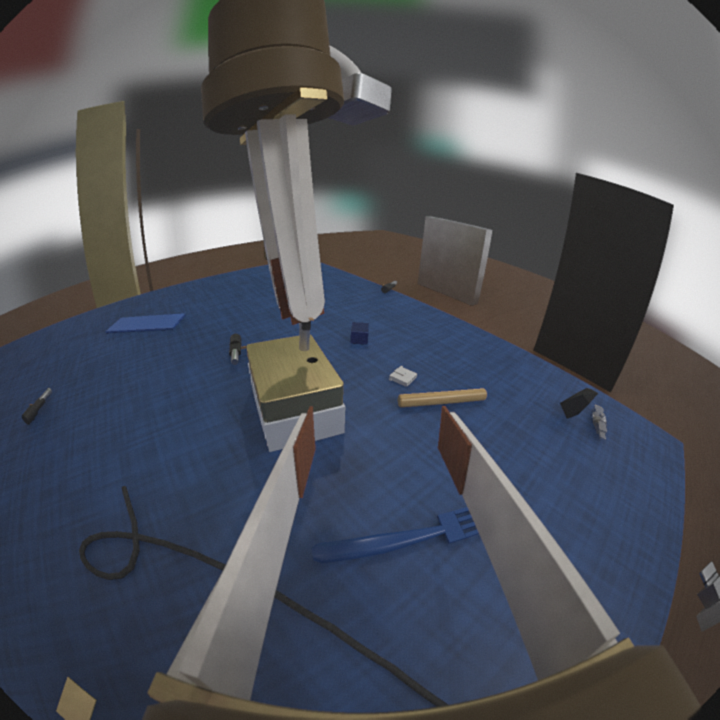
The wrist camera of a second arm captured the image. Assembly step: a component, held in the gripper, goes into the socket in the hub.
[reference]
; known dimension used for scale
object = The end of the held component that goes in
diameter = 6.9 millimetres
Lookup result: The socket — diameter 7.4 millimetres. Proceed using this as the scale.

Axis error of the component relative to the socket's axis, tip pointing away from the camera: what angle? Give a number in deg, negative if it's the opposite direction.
-5.3
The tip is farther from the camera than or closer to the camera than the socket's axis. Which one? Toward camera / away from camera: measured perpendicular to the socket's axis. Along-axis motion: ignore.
Closer
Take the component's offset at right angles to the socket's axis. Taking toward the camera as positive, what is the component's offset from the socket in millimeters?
3 mm
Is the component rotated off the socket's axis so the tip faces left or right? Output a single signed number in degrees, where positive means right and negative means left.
-3.2
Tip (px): [304, 349]
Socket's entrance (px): [312, 360]
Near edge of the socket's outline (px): [312, 362]
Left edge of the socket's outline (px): [307, 360]
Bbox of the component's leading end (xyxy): [299, 347, 309, 351]
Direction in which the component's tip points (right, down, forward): [-0.10, 0.89, 0.44]
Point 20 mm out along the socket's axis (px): [311, 334]
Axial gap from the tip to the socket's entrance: 11 mm
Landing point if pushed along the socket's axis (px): [304, 362]
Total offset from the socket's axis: 6 mm
